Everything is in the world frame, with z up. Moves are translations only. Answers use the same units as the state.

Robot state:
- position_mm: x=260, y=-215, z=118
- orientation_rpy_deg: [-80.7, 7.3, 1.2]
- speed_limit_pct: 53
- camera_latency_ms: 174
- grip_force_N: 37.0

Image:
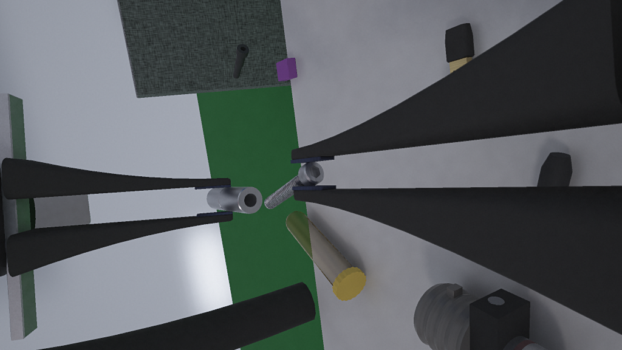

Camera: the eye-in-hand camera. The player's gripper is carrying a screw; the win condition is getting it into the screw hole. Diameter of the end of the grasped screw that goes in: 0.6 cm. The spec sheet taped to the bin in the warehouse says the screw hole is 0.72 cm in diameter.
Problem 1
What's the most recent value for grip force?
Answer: 37.0 N
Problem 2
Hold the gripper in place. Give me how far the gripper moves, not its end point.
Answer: x=0, y=0, z=0
